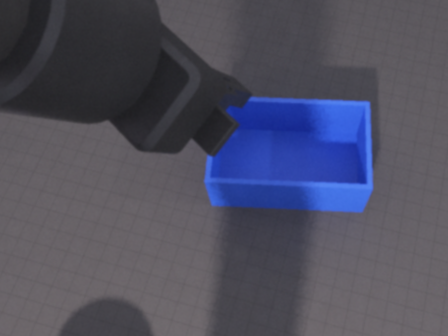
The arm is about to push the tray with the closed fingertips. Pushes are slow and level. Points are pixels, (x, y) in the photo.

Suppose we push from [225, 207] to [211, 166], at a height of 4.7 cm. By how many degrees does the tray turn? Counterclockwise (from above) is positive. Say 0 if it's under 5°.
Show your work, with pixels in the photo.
In the photo, it goes mostly up.
The center of mass is at [289, 157]. Projected to the push's height, it's at [289, 145].
The push's line passes left of the center of mass.
Pushing up, left of the center of mass, turns it clockwise.
Answer: -17
